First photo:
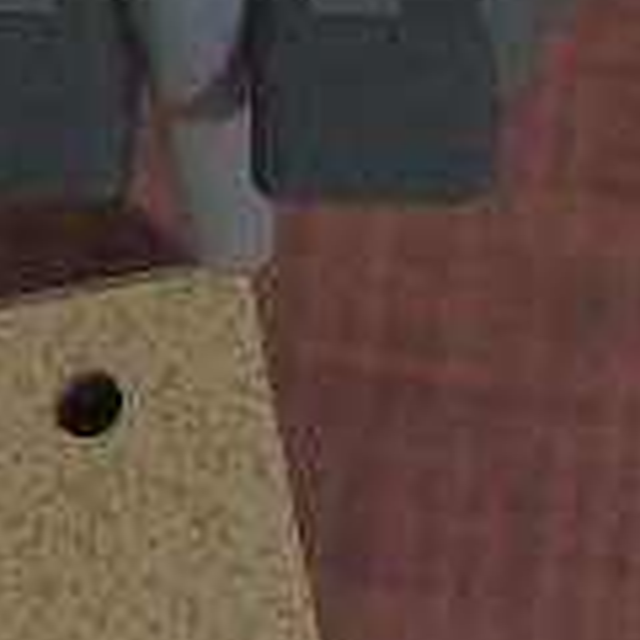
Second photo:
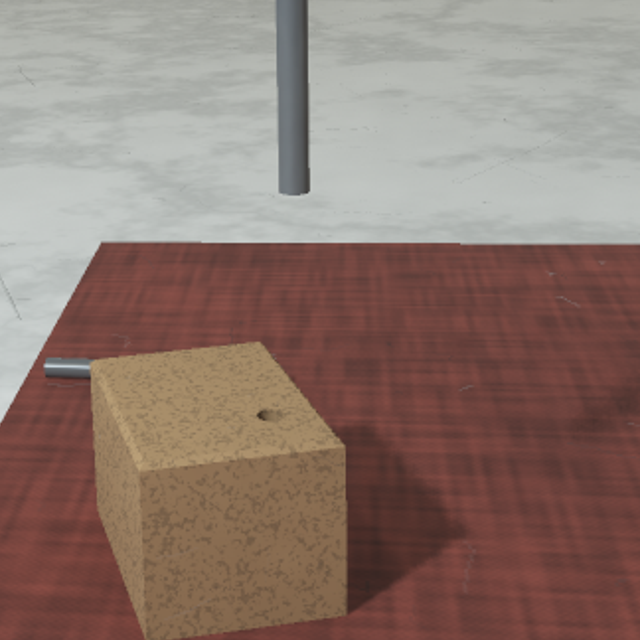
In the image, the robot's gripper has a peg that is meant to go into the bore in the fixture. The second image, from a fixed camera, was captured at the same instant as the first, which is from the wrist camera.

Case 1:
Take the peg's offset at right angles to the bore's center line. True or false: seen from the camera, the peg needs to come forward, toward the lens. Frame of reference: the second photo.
False

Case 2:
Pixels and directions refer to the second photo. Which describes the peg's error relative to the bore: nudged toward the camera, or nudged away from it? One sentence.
It's nudged toward the camera.

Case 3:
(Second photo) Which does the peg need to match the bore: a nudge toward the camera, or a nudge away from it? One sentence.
It needs a nudge away from the camera.

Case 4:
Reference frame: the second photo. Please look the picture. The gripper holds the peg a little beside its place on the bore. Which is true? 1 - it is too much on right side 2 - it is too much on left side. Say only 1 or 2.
1

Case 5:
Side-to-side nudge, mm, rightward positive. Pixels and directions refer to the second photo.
-4.2 mm
